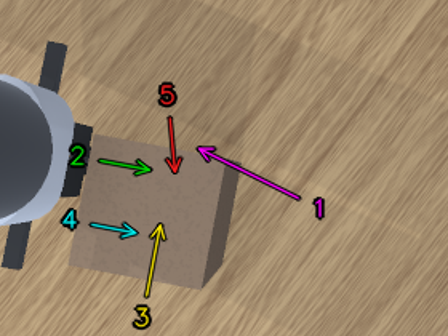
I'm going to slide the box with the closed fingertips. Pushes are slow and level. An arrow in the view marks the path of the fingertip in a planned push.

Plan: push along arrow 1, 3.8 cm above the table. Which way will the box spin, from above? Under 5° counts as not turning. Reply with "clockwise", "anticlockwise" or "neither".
anticlockwise
